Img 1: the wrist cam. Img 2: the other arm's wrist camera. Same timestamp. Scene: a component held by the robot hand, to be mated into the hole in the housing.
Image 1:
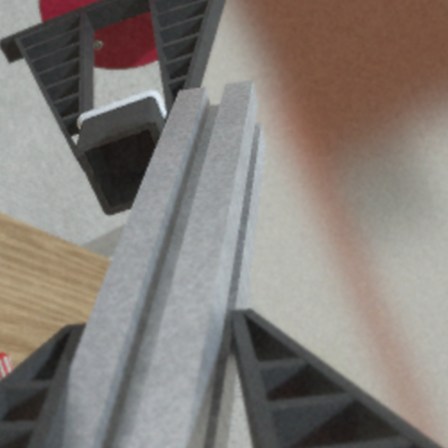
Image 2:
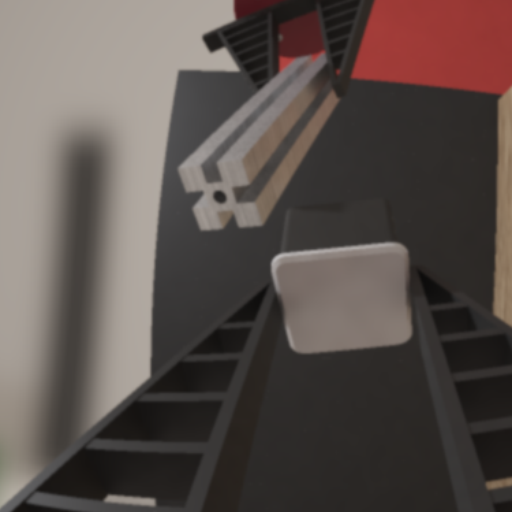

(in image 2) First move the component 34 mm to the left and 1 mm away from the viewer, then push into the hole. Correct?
No. That move goes the wrong way. Swing the component's rear end 12 deg to the left and 4 deg away from the viewer, pivoting on its tip. Twist it 6 deg anticlockwise, as seen from its rear end. Move the component 34 mm to the right and 1 mm away from the viewer. Then guide it straight in.

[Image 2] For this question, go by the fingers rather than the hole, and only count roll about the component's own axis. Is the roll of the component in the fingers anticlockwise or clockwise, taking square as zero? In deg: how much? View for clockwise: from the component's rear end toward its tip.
9 deg anticlockwise
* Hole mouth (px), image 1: (128, 170)
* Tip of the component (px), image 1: (223, 118)
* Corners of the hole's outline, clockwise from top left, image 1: (83, 153), (148, 130), (172, 188), (110, 209)
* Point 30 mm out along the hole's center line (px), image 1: (125, 223)
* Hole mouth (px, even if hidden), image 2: (342, 245)
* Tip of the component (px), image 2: (219, 197)
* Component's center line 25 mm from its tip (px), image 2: (251, 157)
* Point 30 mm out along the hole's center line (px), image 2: (340, 190)
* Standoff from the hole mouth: 12 mm
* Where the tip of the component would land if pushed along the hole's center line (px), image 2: (211, 219)
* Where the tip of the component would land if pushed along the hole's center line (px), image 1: (219, 102)

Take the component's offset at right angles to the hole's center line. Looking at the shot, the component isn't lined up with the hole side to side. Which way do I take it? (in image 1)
Left

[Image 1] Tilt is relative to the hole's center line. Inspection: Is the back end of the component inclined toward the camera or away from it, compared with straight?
The back end is inclined 3° away from the camera.

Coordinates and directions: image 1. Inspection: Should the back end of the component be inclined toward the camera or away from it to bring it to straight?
The back end should be inclined 3° toward the camera.
